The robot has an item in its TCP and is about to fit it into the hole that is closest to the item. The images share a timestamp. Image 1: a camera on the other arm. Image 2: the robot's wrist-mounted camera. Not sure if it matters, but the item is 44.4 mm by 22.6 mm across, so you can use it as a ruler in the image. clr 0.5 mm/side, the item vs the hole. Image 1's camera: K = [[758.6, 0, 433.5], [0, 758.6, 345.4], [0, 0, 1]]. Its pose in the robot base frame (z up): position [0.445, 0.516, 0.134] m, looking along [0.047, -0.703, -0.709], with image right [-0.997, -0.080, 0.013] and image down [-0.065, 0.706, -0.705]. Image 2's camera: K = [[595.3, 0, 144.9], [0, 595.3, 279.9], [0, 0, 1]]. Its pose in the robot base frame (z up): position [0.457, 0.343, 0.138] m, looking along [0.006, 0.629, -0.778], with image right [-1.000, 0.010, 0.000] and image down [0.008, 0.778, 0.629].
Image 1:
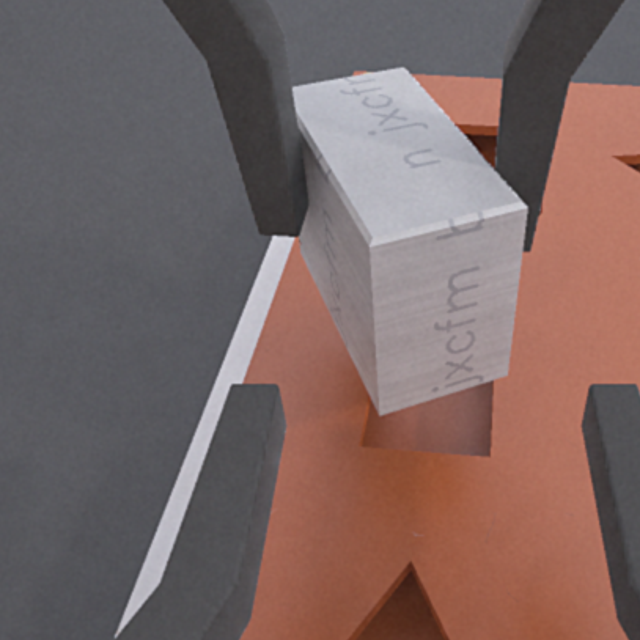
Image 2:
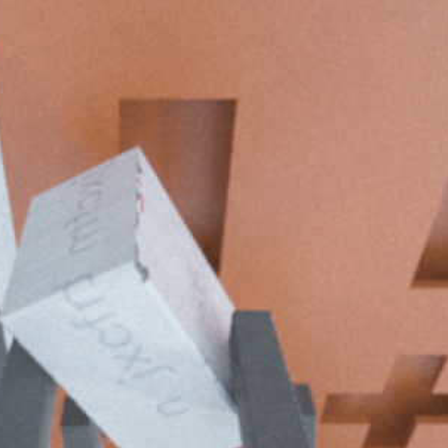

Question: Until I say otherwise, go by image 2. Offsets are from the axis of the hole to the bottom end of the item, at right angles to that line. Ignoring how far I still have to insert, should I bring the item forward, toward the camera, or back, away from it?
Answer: I should bring it forward.

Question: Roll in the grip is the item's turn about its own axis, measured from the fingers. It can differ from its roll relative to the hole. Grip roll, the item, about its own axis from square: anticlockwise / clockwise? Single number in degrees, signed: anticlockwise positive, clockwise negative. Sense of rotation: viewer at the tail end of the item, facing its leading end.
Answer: +28

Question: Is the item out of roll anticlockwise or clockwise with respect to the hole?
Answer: Anticlockwise

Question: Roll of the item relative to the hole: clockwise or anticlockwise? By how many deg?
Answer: Anticlockwise, 28°
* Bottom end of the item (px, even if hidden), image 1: (395, 312)
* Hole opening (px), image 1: (435, 360)
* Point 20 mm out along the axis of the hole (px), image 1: (437, 283)
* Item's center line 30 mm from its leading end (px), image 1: (391, 167)
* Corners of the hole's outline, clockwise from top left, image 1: (391, 282), (498, 289), (490, 457), (358, 446)
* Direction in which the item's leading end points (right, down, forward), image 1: [-0.01, 0.70, 0.71]
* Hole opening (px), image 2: (174, 198)
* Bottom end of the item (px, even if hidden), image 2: (141, 257)
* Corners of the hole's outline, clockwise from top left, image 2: (117, 98), (238, 98), (219, 279), (123, 279)
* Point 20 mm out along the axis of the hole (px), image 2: (178, 252)
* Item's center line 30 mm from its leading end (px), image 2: (140, 366)
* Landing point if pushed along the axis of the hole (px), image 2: (142, 214)
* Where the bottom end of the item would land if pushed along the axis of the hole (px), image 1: (397, 372)
